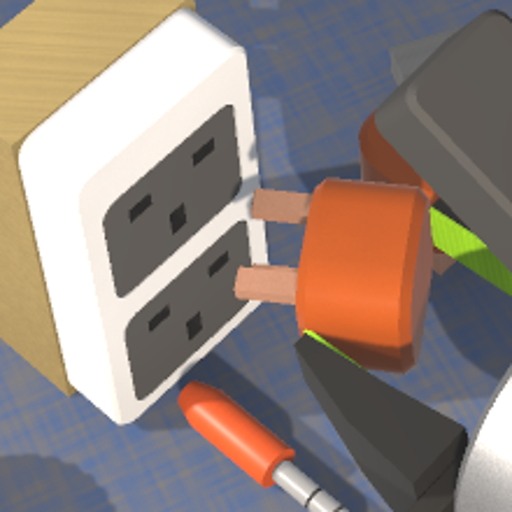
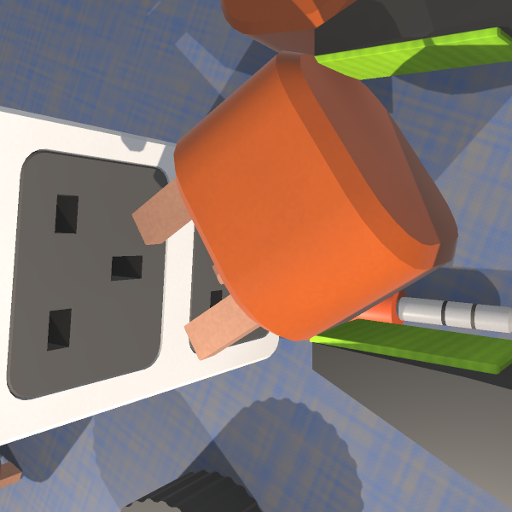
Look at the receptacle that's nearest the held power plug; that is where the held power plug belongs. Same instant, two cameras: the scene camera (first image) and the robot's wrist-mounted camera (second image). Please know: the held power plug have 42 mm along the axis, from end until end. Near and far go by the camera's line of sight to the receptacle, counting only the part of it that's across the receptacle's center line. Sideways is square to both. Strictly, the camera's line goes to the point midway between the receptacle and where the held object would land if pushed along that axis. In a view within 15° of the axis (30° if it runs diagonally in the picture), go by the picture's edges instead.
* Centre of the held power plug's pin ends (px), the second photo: (203, 278)
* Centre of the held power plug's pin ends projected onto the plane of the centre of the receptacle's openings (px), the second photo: (107, 269)
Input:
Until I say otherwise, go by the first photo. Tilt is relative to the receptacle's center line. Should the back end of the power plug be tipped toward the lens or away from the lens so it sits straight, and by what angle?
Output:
Toward the lens, 13°
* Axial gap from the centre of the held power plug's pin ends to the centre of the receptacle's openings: 25.2 mm
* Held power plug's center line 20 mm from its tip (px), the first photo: (329, 271)
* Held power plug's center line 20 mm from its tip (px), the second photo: (281, 222)
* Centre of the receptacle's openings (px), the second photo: (100, 269)
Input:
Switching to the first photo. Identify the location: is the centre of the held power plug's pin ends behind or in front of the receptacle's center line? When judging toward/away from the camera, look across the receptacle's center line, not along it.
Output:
Behind
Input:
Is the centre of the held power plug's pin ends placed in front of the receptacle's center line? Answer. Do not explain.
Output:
No
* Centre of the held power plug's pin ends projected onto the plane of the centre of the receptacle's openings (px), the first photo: (176, 205)
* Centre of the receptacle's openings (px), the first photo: (175, 201)
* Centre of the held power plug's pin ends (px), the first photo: (248, 262)
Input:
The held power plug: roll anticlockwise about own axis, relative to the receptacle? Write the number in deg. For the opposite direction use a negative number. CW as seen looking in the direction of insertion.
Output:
3
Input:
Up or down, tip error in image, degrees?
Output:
Down 31°
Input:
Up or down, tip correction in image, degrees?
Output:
Up 31°
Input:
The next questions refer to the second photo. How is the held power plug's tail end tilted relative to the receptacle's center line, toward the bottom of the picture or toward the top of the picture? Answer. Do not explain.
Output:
Up
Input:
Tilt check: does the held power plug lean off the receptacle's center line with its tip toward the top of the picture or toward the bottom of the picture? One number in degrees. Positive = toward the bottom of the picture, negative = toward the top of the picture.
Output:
33
